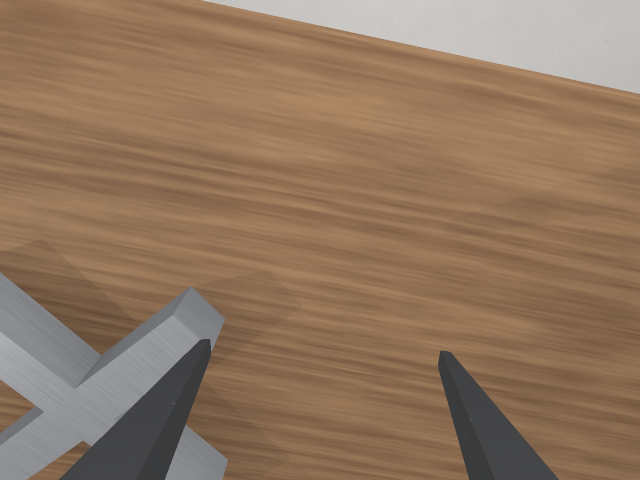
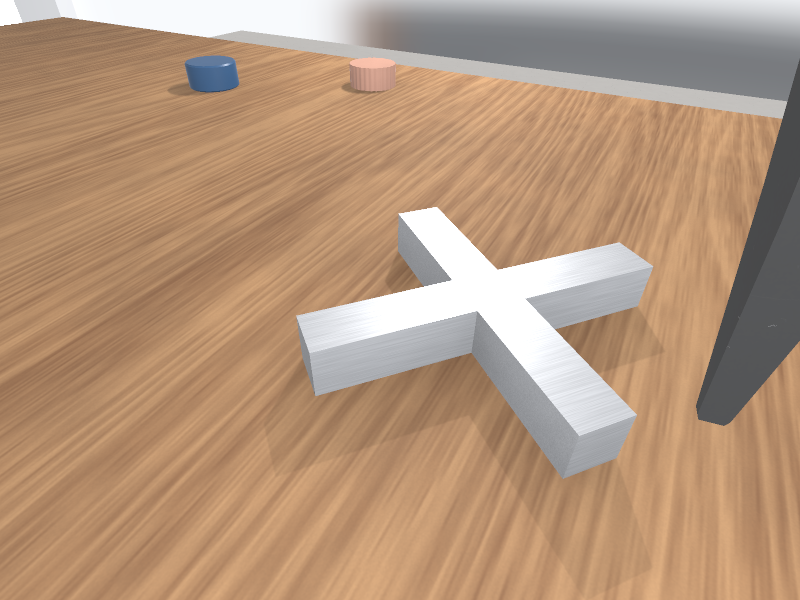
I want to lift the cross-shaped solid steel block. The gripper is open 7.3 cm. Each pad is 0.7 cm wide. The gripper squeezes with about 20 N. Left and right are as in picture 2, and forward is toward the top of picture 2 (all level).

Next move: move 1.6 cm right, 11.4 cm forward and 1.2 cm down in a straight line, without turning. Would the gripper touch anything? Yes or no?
No
